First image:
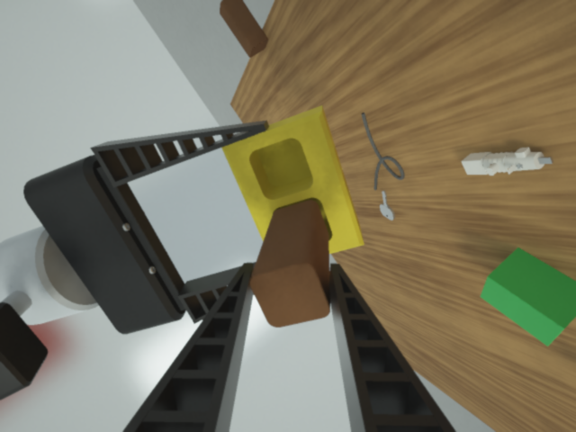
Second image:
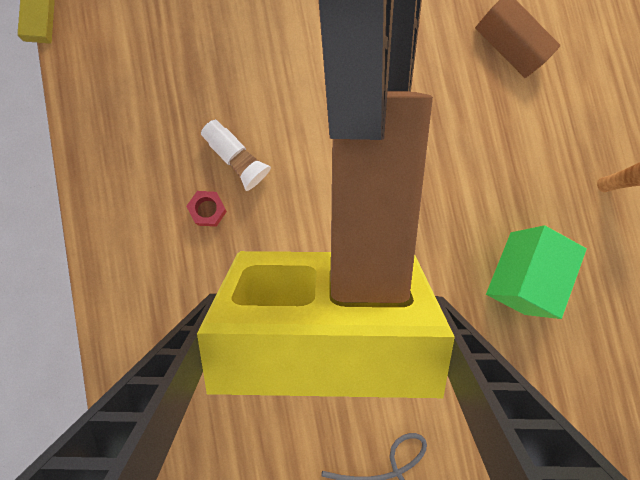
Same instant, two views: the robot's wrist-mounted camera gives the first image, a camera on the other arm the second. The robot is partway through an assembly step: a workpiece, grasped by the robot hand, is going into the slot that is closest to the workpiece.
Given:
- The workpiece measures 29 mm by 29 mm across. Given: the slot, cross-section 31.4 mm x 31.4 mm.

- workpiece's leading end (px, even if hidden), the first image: (300,225)
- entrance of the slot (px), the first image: (302,225)
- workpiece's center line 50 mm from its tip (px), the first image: (293,271)
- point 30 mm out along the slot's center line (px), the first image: (299,249)
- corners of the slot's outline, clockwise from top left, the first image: (269,210), (319,195), (334,240), (287,253)
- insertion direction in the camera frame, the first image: [0.10, -0.41, 0.91]
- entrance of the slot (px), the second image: (368,284)
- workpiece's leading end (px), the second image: (367,282)
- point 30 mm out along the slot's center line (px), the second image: (373,213)
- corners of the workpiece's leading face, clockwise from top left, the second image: (331,265), (397,266), (410,303), (332,302)
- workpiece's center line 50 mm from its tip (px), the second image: (375,154)
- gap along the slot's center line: 1 mm
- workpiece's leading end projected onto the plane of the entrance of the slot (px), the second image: (367,285)
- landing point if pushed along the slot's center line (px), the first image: (300,224)
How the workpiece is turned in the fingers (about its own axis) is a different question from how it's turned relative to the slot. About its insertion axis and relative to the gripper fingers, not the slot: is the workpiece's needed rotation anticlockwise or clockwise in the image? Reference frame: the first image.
clockwise
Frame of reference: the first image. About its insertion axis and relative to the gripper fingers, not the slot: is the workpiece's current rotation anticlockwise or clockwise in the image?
anticlockwise
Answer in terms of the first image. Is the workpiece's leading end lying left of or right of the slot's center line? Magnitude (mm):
left, 1 mm
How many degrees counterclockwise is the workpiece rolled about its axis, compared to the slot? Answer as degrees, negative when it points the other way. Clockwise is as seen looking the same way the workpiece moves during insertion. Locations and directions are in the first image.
0.0
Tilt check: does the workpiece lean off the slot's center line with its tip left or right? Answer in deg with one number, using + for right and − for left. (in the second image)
0.1
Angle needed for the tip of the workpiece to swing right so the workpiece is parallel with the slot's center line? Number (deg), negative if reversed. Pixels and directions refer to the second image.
-0.1
